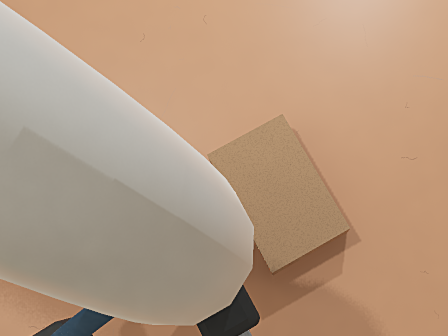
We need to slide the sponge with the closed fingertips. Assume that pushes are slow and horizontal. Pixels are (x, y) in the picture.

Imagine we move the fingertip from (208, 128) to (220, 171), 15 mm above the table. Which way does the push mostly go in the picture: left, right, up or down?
down

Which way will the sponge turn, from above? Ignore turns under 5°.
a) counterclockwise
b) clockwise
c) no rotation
a
